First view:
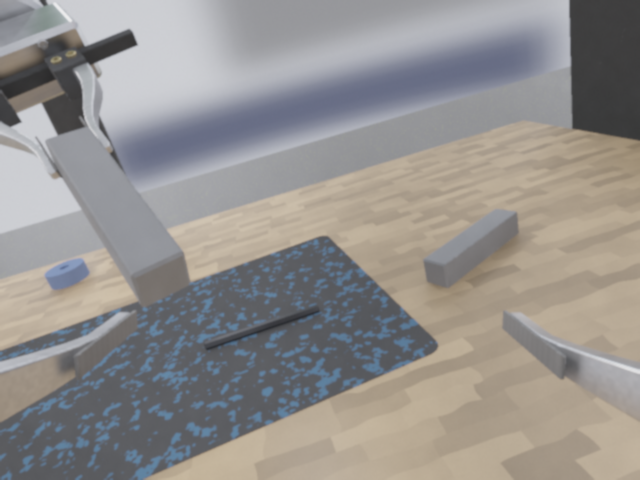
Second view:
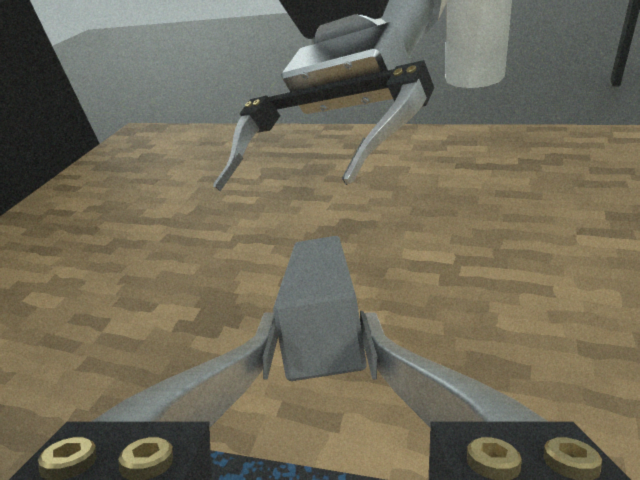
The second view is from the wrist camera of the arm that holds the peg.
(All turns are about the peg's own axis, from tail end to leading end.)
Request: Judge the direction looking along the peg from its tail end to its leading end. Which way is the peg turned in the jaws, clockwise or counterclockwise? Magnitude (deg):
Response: 9° counterclockwise
